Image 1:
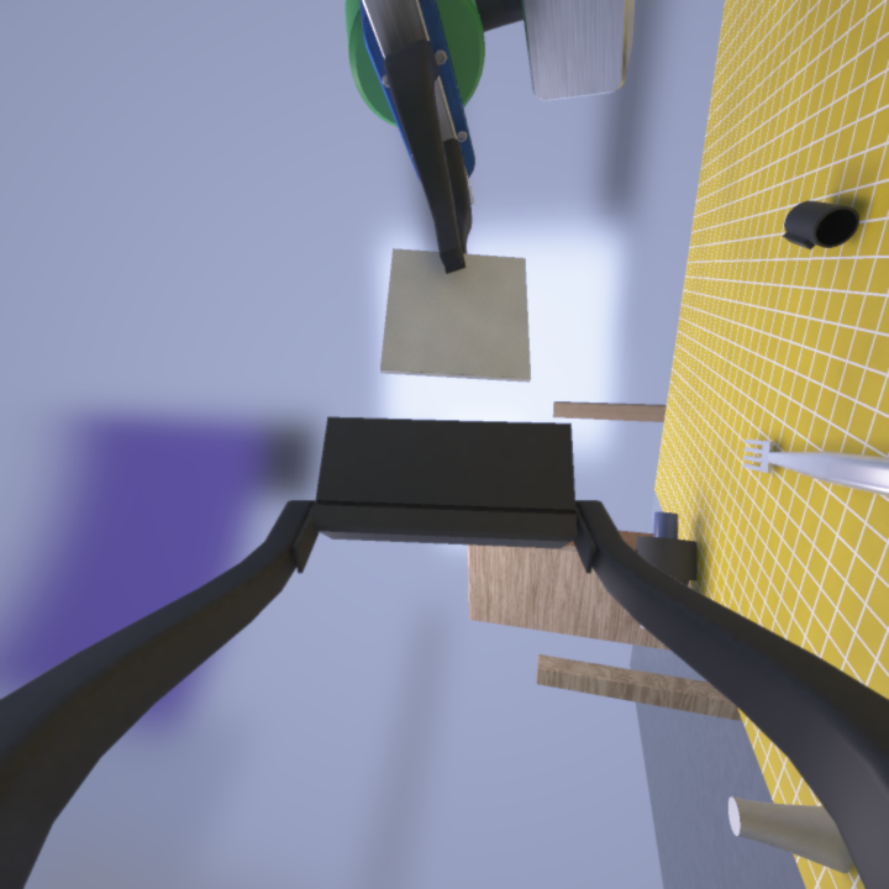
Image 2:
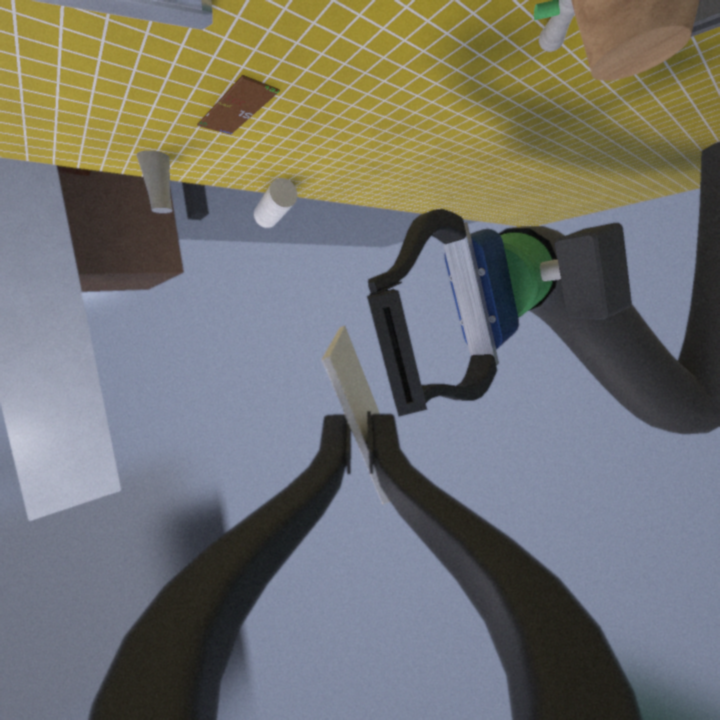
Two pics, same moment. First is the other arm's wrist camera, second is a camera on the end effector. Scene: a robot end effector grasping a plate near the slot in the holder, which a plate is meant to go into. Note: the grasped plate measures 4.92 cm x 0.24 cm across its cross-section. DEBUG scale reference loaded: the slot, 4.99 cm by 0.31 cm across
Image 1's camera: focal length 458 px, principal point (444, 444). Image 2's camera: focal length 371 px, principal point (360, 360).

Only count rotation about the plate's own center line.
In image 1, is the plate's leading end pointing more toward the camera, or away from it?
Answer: toward
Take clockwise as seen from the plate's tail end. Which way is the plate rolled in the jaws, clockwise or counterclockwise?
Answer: counterclockwise
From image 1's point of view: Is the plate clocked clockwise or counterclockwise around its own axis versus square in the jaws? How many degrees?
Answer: clockwise, 20 degrees
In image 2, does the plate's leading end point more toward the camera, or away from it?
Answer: away
